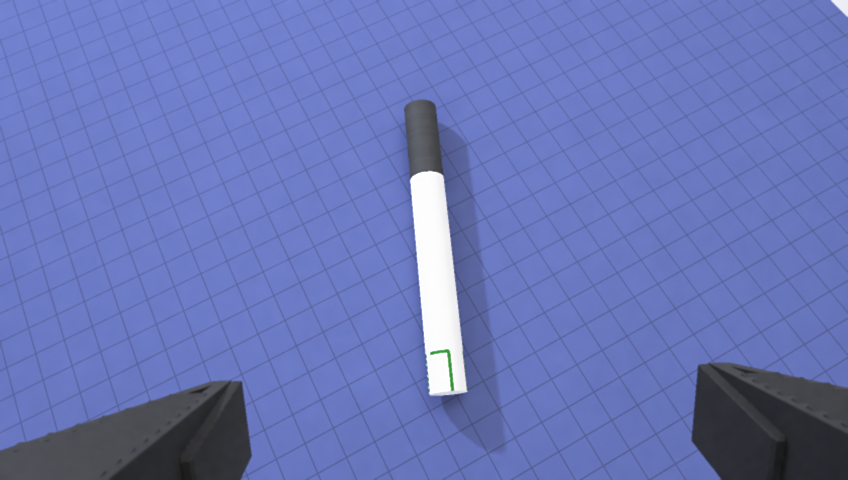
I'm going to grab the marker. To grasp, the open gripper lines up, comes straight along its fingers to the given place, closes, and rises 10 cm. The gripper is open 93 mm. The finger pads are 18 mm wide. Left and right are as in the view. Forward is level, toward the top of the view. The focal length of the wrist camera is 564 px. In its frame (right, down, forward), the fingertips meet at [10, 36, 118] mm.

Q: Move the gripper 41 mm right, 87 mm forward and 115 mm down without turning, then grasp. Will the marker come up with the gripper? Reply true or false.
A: false

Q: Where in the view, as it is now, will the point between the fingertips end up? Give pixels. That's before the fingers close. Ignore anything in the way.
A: [540, 227]

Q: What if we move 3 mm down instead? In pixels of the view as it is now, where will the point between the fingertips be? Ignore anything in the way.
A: [468, 409]

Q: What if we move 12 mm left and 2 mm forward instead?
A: [413, 399]
